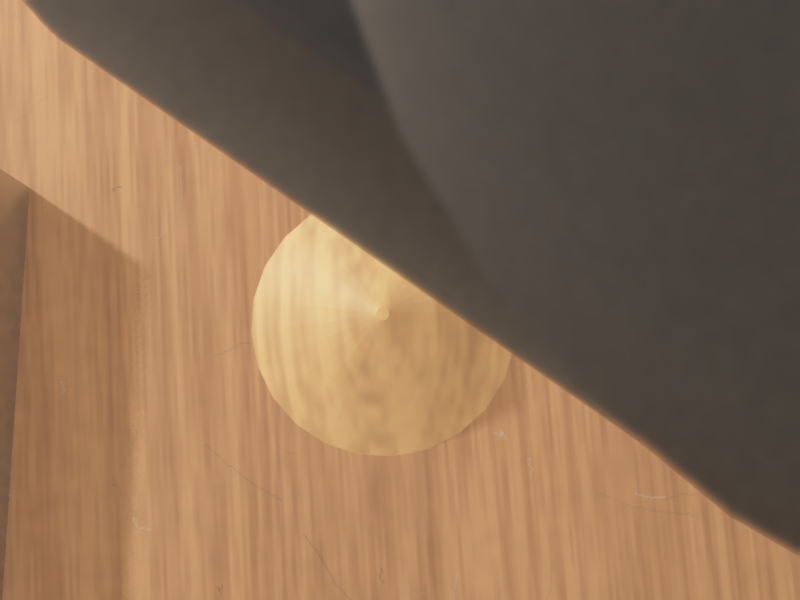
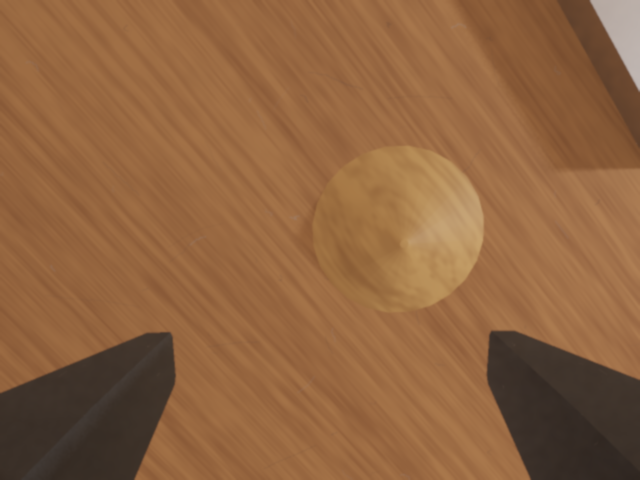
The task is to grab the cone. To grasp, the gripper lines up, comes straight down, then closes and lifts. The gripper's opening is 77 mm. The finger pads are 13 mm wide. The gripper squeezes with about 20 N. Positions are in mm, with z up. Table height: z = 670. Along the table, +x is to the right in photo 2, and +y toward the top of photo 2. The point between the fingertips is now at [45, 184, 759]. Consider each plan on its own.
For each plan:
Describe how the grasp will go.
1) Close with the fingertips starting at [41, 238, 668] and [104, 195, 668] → A finger hits the cone on the way in.
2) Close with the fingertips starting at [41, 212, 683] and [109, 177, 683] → It slips out of the fingers as they lift.
